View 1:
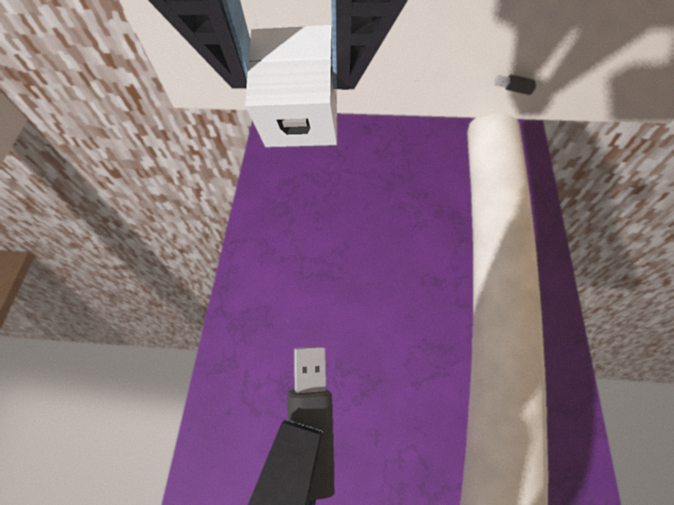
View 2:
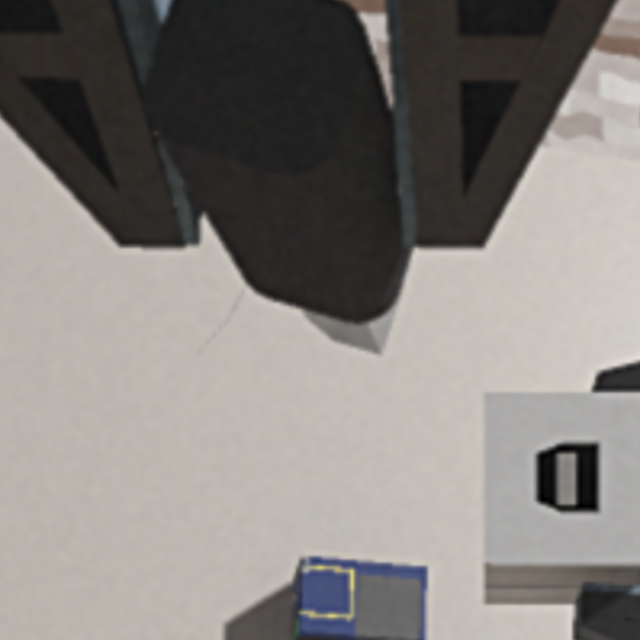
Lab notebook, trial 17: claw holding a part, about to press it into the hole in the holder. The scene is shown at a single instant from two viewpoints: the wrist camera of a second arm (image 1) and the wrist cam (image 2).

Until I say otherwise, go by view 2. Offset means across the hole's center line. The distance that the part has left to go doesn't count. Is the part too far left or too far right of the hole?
left
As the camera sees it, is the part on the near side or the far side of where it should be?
the near side
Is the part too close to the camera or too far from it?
Too close
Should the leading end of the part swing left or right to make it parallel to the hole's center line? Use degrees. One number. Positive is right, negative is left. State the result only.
-4
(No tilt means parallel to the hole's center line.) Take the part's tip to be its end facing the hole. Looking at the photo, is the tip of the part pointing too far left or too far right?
It's pointing too far right.
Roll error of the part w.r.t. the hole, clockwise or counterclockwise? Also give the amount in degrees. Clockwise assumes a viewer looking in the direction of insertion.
Clockwise, 18°
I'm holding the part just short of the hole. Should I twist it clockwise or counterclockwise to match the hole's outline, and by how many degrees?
Counterclockwise, 18 degrees.
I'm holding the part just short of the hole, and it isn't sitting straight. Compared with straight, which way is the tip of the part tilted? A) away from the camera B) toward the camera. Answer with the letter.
A
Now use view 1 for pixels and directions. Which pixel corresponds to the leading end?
[308, 347]
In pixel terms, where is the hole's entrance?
[294, 126]
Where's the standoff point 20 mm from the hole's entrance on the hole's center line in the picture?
[292, 194]
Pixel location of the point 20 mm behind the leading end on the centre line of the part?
[309, 421]
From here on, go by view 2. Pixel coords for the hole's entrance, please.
[567, 477]
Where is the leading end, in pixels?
[356, 300]
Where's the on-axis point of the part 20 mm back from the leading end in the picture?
[311, 197]
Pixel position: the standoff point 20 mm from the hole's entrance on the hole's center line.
[576, 424]
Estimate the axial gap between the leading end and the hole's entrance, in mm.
58.8 mm
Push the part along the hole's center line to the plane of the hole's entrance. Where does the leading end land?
[398, 495]
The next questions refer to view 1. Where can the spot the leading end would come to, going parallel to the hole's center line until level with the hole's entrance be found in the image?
[313, 161]
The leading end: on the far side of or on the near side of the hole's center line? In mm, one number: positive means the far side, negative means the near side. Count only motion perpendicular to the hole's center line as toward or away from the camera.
20.2
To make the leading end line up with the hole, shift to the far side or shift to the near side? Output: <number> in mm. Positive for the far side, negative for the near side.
-20.2
